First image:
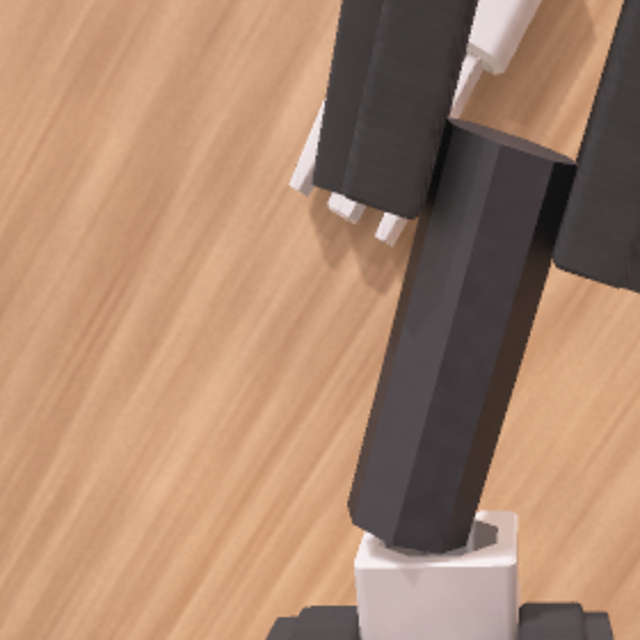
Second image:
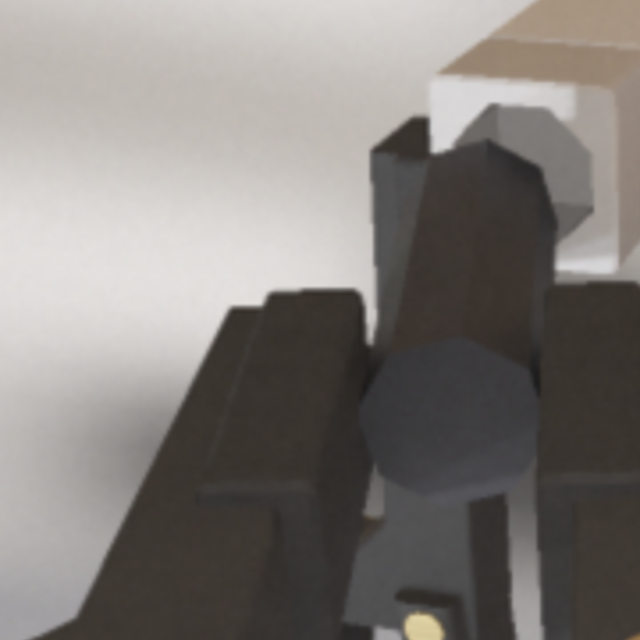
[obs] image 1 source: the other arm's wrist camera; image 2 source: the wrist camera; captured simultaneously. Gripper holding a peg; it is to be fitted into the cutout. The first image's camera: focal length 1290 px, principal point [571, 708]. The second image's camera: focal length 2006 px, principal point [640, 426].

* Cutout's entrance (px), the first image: [439, 536]
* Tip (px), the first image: [406, 525]
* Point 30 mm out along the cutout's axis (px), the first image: [424, 274]
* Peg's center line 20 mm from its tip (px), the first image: [452, 360]
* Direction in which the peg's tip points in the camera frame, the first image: [-0.31, 0.84, 0.45]
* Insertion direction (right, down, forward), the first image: [0.01, 0.89, 0.46]
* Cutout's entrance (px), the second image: [522, 176]
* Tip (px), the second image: [480, 211]
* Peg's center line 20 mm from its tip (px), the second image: [469, 298]
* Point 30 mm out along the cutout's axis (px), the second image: [396, 296]
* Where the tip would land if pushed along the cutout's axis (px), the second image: [489, 203]
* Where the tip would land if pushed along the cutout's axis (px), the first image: [408, 545]
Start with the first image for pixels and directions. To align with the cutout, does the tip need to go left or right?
Right
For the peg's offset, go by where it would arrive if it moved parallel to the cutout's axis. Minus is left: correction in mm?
3.7 mm
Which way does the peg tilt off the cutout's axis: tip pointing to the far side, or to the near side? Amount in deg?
Far side, 3°
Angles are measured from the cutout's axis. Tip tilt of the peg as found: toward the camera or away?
As found, the tip is tilted 3° away from the camera.
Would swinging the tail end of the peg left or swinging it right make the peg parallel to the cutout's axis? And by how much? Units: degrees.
Left, 18°
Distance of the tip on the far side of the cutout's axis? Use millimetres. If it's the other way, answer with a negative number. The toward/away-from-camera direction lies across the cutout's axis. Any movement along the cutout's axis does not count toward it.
-2.6
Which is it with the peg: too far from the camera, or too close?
Too close to the camera, 2.6 mm.
